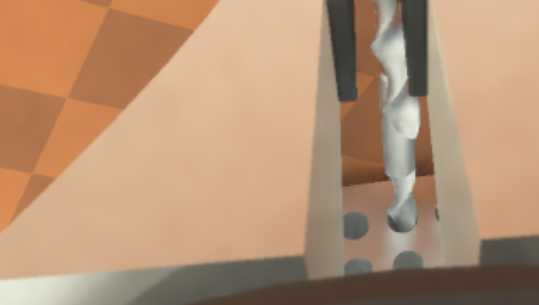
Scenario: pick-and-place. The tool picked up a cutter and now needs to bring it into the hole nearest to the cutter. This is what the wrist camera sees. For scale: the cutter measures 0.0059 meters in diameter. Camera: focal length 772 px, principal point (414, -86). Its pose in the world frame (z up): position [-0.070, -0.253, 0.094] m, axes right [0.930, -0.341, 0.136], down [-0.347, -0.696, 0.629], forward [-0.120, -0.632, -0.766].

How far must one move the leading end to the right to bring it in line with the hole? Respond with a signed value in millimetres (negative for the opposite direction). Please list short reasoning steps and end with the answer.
Leading end at (403, 126), hole at (408, 265)
Gap along the axis ≈ 43.8 mm
Pushed straight in, it lands at (408, 261)
Its miss has a component of 0.5 px to the right
Scale that way ≈ 5.19 px/mm
Offset = 0.5 / 5.19 = 0.1 mm
So: -0.1
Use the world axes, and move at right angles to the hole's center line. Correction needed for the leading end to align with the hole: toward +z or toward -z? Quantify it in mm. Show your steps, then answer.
Move to the right ≈ -0.1 mm, along [0.94, -0.33, 0.09]
Move further from the camera ≈ -0.9 mm, along [0.09, -0.03, -1.00]
z: -0.1 × 0.09 + -0.9 × -1.0 = 0.9 mm
So: +z, 0.9 mm
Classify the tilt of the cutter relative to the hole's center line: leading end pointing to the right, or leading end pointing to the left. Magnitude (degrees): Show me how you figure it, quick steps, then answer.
Leading end at (403, 126)
20 mm back along its center line: (390, 42)
If it were straight, that would be at (400, 41)
The difference has a component of 10.3 px to the left
At about 7.11 px/mm, that's 10.3 / 7.11 = 1.4 mm
Its rear end leans asin(1.4 / 20) = 4° that way, so its leading end points to the right
So: Right, 4°
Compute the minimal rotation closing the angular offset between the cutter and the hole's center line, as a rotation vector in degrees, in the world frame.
[0, 0, -4]
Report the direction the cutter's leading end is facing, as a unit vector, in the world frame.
[-0.26, -0.96, 0.00]
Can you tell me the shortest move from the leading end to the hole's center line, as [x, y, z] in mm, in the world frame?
[-0.2, 0.1, 0.9]
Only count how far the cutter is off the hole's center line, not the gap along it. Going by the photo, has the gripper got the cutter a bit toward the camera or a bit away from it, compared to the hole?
A bit away from the camera, 0.9 mm.
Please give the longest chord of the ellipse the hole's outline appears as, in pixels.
32 px
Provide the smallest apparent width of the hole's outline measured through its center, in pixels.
31 px
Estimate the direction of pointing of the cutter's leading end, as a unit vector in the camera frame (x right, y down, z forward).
[0.09, 0.76, 0.64]
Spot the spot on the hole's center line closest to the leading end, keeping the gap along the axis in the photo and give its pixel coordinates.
(403, 131)
